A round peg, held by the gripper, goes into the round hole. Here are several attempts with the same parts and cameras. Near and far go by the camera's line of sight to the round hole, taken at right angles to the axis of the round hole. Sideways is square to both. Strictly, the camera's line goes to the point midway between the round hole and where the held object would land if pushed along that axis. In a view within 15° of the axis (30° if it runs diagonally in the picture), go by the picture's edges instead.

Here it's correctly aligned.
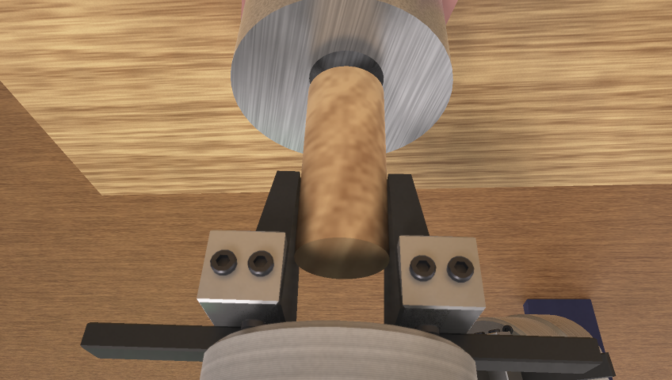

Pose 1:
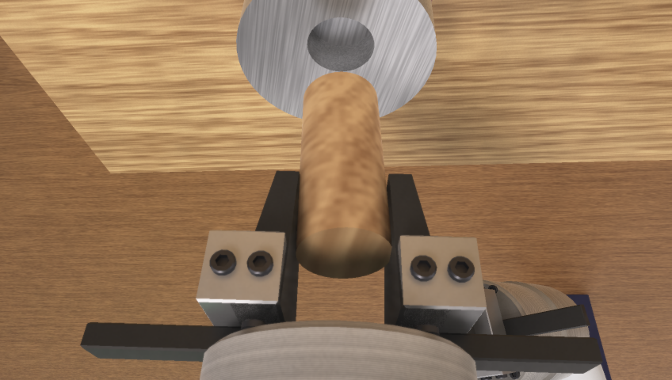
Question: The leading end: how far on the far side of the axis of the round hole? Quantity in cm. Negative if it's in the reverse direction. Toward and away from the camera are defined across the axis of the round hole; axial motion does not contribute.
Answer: -0.2
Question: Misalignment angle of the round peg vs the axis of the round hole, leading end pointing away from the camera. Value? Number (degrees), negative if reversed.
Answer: 6
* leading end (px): (340, 102)
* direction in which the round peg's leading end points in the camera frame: [-0.01, -0.77, 0.63]

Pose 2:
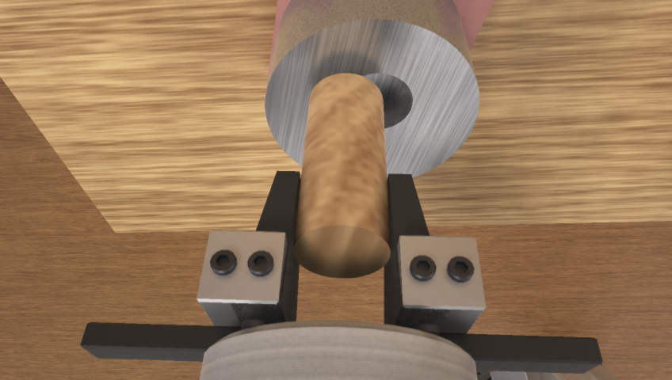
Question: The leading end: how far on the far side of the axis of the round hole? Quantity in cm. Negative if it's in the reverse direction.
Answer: -0.5
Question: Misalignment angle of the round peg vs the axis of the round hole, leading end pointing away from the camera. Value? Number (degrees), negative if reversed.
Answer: 0
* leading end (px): (346, 103)
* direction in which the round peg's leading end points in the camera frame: [0.03, -0.76, 0.65]

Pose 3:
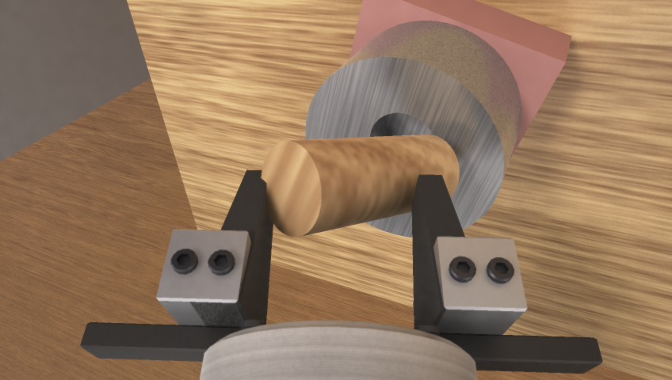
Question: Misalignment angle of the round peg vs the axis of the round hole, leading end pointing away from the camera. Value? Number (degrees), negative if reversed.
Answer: 12
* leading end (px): (427, 171)
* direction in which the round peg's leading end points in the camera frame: [0.72, -0.10, 0.68]

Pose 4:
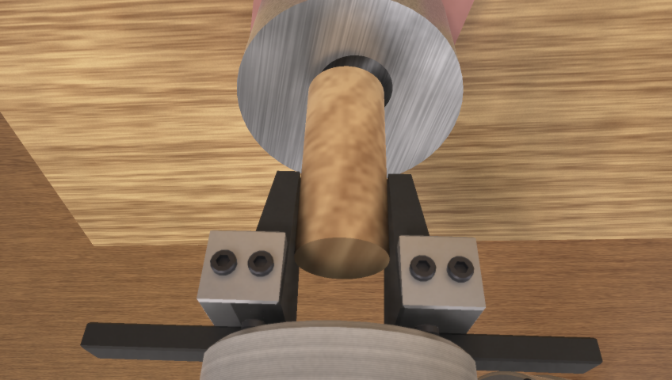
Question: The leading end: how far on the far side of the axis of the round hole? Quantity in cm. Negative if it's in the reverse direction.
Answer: 0.1
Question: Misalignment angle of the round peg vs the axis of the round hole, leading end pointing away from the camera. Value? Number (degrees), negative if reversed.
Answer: -11
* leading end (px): (346, 95)
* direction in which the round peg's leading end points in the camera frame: [0.03, -0.83, 0.56]

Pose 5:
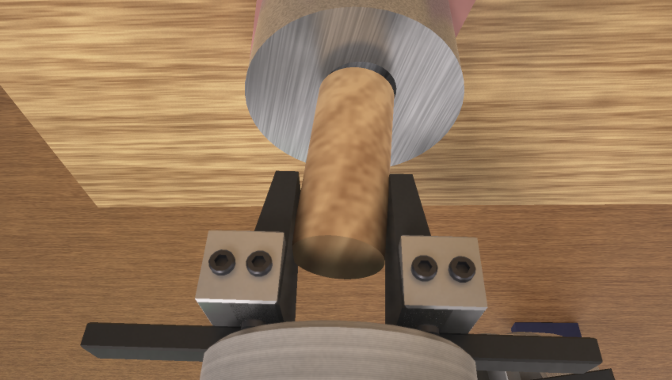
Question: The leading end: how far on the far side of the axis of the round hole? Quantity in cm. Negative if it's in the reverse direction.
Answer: -0.3
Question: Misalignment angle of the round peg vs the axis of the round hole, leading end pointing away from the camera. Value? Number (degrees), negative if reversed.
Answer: -2
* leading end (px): (356, 96)
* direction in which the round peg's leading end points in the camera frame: [0.11, -0.82, 0.56]

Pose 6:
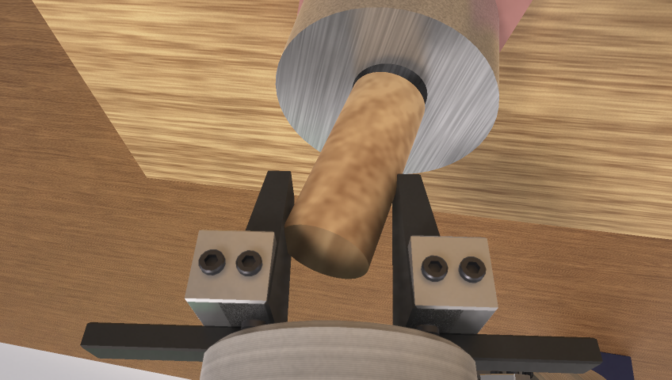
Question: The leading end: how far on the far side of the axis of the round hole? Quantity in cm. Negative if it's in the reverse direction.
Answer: 0.0
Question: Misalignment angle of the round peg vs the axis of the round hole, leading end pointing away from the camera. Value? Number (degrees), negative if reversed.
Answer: 0
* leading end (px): (387, 102)
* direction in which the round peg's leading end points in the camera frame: [0.34, -0.76, 0.55]

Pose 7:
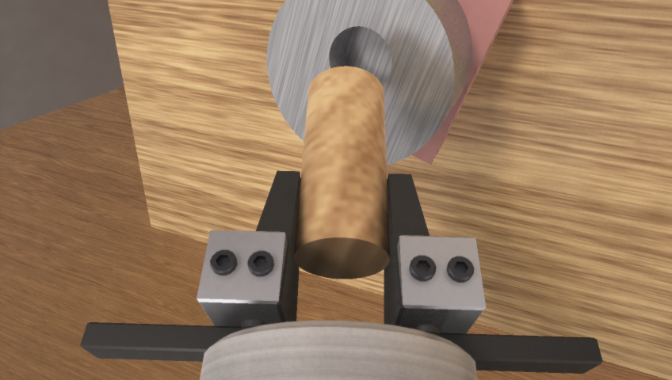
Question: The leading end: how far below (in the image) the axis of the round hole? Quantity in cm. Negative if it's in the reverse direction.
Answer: 0.5
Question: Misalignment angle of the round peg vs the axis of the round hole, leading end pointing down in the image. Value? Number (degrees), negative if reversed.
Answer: -28
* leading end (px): (346, 95)
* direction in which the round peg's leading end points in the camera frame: [0.03, -0.83, 0.56]
